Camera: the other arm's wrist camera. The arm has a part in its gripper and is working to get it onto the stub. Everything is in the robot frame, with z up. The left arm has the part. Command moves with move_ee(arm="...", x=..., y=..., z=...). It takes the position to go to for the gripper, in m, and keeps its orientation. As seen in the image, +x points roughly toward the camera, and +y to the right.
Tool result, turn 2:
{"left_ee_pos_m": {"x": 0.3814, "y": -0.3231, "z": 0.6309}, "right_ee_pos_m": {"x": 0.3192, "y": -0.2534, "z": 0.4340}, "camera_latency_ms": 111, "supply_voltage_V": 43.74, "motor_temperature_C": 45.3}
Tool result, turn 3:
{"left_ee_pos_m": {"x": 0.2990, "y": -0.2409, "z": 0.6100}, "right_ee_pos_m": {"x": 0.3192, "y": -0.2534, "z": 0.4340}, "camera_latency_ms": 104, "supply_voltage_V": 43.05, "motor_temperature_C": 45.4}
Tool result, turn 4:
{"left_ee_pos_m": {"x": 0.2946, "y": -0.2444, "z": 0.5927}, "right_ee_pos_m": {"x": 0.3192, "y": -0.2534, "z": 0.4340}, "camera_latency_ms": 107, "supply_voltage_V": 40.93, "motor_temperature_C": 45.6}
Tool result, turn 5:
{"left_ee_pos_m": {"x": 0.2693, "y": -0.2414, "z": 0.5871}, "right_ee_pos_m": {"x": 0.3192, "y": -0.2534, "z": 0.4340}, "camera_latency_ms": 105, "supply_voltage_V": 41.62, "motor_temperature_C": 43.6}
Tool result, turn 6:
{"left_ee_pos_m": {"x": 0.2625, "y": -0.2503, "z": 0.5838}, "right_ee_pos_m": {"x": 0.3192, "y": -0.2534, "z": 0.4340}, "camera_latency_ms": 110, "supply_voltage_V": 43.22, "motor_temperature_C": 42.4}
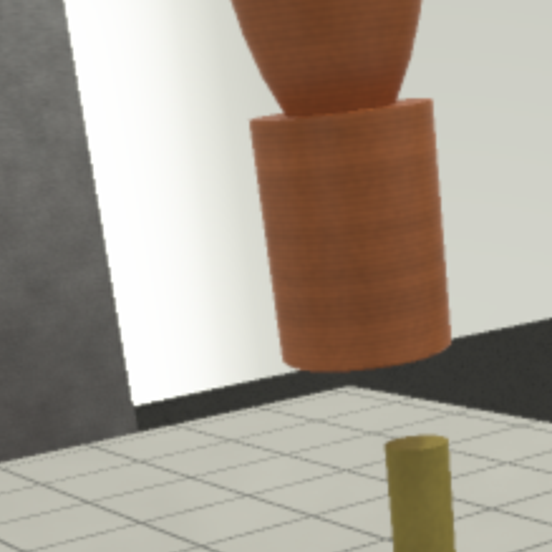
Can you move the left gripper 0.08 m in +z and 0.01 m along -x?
move_ee(arm="left", x=0.2525, y=-0.2503, z=0.6638)
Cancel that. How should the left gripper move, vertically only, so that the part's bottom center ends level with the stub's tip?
move_ee(arm="left", x=0.2625, y=-0.2503, z=0.5748)
